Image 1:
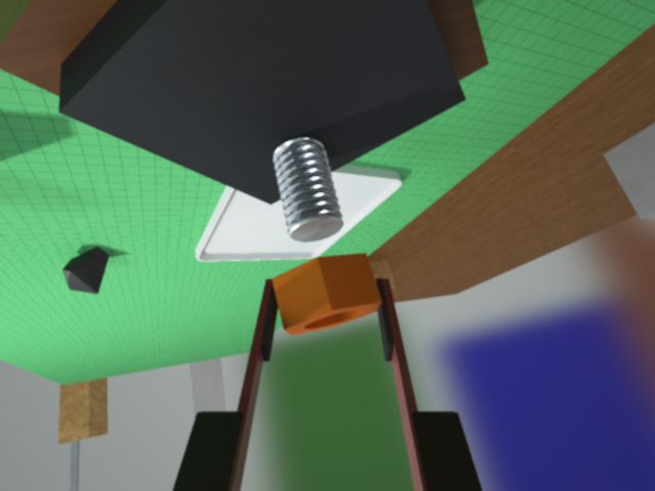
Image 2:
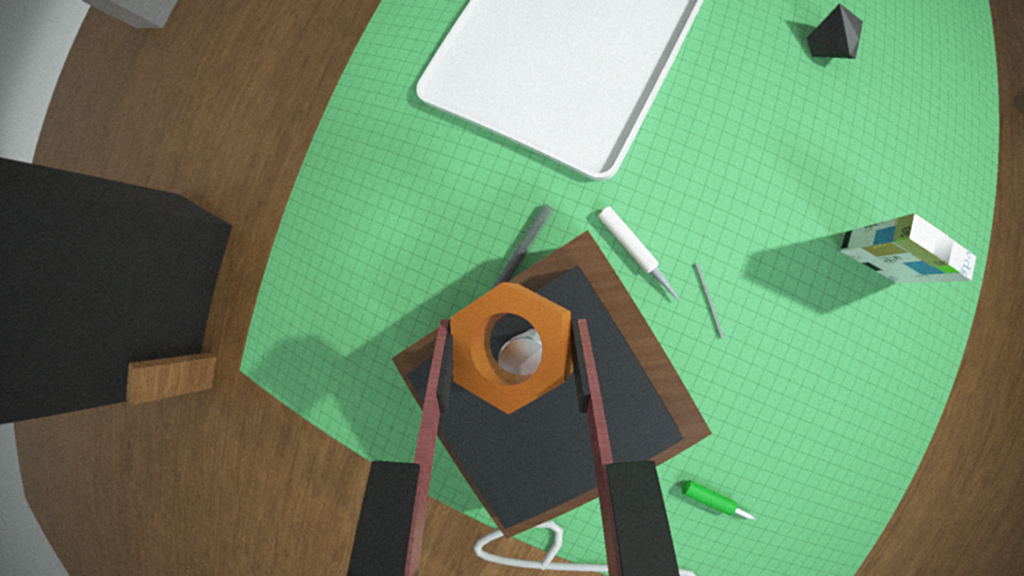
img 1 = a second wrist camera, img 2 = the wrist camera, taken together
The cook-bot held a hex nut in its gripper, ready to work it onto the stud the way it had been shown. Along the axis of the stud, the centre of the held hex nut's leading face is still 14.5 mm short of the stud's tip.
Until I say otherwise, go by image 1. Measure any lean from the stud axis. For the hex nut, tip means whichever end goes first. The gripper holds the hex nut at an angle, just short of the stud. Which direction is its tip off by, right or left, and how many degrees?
Left, 2.8 degrees

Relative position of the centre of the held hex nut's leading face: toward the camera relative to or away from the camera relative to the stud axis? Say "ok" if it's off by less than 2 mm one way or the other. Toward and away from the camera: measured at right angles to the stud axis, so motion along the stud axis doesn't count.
Away

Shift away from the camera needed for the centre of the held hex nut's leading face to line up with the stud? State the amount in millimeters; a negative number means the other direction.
-10.6

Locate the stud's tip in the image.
(316, 231)

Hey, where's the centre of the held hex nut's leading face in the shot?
(320, 272)

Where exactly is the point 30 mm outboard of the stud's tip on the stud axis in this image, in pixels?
(332, 302)

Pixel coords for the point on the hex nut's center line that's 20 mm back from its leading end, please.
(333, 318)

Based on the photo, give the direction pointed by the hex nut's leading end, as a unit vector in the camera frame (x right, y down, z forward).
[-0.26, -0.90, 0.34]

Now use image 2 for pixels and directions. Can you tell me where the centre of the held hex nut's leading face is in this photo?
(520, 342)

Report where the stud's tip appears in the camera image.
(524, 364)

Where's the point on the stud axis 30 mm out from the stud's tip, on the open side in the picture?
(507, 378)

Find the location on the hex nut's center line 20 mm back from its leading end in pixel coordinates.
(505, 349)

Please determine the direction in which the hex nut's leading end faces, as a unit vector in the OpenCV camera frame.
[0.26, 0.03, 0.96]

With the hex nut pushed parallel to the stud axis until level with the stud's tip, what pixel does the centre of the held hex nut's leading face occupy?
(527, 338)

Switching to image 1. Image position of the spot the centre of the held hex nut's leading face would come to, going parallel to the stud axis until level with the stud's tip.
(313, 241)
